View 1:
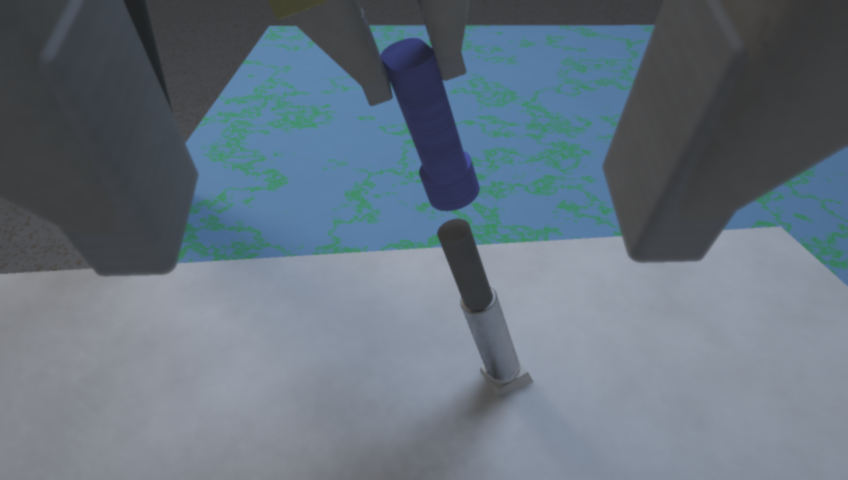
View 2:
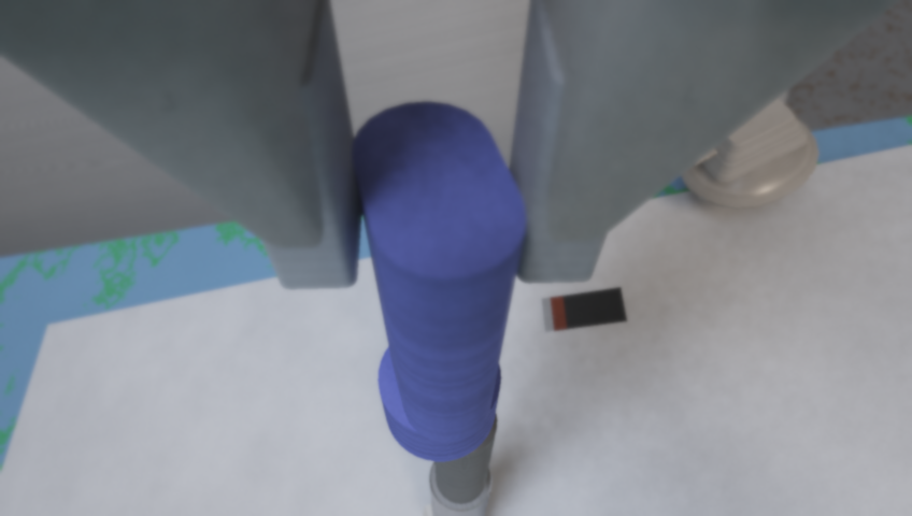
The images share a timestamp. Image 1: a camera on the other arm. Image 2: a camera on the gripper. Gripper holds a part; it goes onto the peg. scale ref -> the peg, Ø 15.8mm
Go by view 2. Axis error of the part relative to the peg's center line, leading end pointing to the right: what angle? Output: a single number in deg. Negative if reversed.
0
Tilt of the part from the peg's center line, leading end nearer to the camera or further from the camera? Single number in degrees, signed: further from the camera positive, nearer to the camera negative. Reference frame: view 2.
0
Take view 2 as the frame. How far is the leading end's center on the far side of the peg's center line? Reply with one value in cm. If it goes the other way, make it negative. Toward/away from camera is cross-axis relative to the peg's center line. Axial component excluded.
-0.3
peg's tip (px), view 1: (453, 230)
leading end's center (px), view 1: (454, 194)
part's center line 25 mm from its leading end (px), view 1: (439, 149)
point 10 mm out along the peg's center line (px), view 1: (447, 214)
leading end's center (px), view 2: (440, 405)
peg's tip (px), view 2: (465, 420)
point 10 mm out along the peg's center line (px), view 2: (466, 404)
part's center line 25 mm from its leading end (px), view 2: (439, 353)
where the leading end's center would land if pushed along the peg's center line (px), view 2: (441, 433)
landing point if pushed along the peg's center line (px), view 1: (464, 222)
